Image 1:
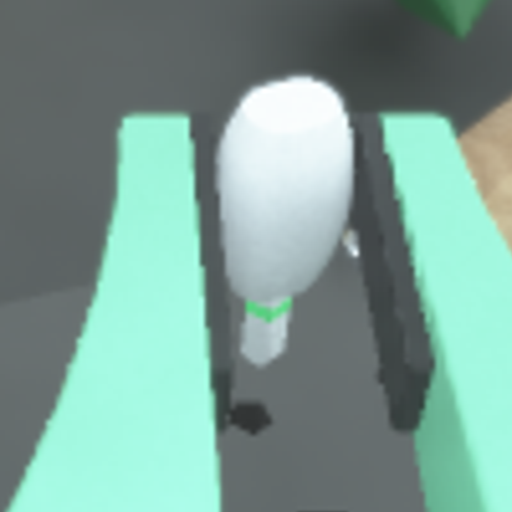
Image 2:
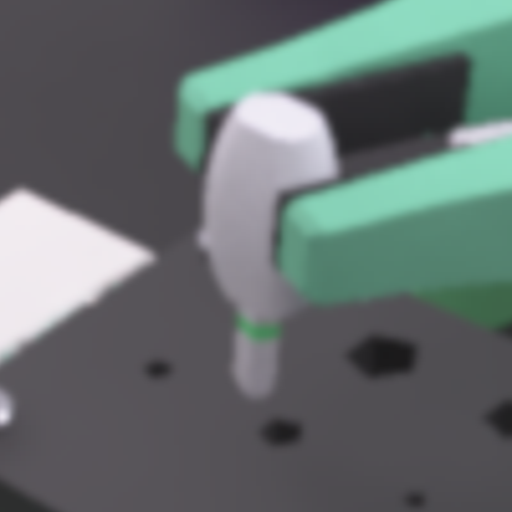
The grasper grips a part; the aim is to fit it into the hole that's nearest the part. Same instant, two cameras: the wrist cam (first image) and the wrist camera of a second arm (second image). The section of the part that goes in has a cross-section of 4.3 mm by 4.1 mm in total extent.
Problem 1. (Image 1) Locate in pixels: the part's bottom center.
(259, 357)
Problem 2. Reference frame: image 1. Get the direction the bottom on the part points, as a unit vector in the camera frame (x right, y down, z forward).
[0.00, 0.72, 0.69]
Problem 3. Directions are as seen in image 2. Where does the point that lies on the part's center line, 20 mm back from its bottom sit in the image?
(269, 228)
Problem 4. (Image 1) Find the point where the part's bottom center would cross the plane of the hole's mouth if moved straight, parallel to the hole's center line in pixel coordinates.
(251, 397)
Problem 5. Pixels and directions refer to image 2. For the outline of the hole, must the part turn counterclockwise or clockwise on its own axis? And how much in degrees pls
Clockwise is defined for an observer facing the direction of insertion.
Can't tell exactly from this view: probably between 11° clockwise and 18° counterclockwise. I'd look again from closer, or from another side.
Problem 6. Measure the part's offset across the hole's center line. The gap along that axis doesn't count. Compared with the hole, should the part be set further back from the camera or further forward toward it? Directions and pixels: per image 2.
Further back
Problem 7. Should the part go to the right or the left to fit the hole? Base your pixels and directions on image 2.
It should go to the right.
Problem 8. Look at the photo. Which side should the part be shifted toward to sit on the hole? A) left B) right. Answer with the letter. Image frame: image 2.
B
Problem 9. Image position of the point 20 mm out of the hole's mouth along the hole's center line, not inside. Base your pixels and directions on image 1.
(279, 271)
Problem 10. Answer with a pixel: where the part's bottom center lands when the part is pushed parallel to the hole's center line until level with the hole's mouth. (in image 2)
(256, 437)
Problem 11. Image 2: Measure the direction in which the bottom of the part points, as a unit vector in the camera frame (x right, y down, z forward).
[0.01, 0.82, 0.58]
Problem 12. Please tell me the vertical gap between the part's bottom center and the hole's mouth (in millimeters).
5.9
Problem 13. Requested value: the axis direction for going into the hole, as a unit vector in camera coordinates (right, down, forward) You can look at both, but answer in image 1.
[-0.07, 0.77, 0.63]
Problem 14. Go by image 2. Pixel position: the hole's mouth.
(281, 432)
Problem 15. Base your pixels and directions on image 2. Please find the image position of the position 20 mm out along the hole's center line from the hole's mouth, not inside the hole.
(275, 270)
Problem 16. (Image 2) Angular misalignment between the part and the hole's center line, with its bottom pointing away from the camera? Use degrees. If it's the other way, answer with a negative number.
+1
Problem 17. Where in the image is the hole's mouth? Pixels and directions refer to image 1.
(250, 416)
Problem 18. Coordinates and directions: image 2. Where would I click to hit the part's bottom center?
(254, 391)
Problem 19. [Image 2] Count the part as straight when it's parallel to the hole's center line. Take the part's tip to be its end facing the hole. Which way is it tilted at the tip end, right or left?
left
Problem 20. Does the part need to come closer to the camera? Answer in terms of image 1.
Yes.
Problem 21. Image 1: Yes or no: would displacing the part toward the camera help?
Yes
